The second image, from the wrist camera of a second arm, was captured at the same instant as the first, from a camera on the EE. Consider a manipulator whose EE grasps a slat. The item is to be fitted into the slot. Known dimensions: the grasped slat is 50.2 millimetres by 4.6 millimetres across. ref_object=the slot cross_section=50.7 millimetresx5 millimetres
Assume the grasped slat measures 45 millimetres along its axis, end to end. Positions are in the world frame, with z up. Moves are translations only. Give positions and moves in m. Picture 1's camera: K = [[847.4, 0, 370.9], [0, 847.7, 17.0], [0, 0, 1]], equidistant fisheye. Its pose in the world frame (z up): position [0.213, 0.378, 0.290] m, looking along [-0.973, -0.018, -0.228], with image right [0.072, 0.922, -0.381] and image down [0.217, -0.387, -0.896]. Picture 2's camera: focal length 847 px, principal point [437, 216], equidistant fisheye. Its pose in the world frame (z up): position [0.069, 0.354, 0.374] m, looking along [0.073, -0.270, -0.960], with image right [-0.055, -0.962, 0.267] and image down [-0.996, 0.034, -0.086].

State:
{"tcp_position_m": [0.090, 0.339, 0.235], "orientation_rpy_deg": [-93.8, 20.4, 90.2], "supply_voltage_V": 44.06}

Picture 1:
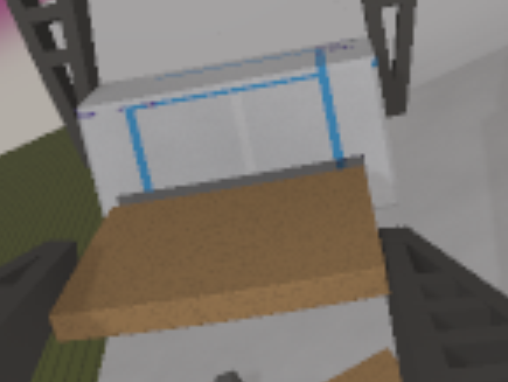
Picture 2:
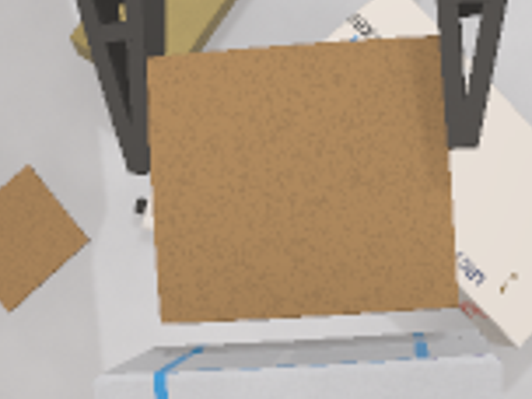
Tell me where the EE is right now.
[0.090, 0.339, 0.235]
